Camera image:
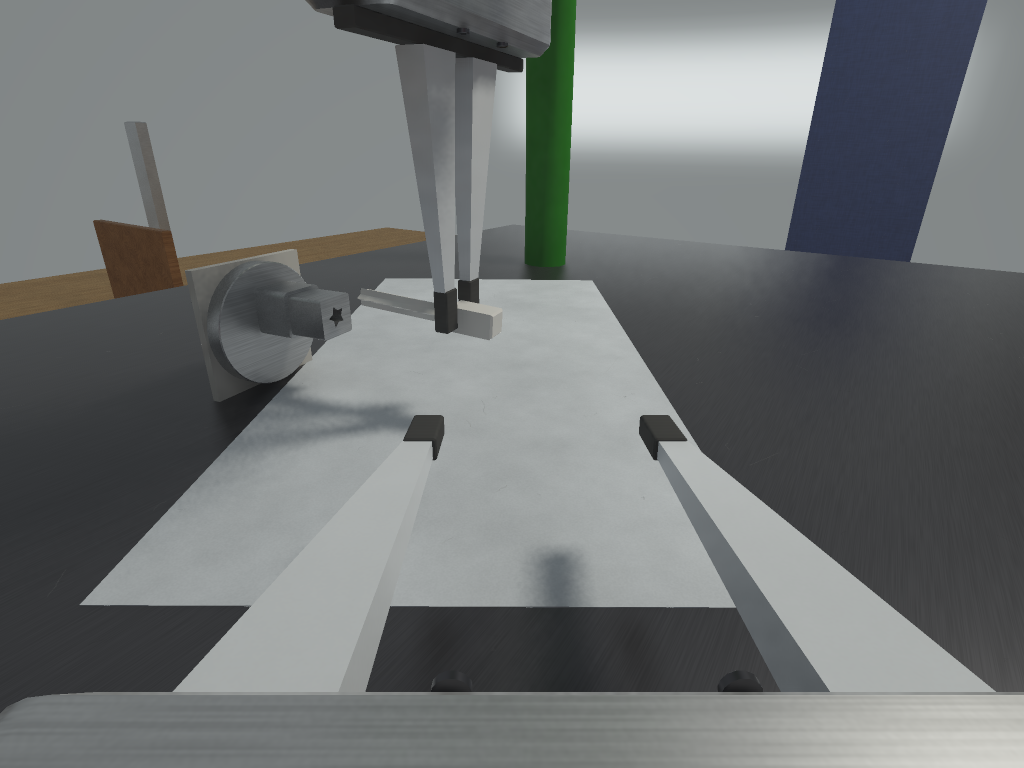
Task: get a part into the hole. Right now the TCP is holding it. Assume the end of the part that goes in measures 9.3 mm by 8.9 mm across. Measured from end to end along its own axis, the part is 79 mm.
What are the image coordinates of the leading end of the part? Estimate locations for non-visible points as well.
(362, 295)
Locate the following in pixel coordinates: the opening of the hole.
(336, 316)
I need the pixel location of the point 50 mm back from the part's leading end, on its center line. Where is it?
(445, 313)
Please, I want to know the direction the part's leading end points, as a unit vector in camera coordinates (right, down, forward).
[-0.91, -0.23, 0.34]
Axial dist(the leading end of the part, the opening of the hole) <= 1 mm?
No
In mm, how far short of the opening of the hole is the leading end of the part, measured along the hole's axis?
13.4 mm
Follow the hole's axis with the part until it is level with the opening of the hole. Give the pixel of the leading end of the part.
(341, 293)
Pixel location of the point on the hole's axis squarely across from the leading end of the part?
(357, 319)
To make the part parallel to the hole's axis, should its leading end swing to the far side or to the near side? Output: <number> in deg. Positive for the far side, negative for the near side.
1.4
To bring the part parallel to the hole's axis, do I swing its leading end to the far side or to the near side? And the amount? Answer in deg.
Far side, 1.4°
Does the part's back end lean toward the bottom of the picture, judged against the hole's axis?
Yes
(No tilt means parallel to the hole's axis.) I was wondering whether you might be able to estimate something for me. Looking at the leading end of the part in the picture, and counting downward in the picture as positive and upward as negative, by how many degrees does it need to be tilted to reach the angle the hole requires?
+3.5°
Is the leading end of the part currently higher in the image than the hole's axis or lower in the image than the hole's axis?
Higher
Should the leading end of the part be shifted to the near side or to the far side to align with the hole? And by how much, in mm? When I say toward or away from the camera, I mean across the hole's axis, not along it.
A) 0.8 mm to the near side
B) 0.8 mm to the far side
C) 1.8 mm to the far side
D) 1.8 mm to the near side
D
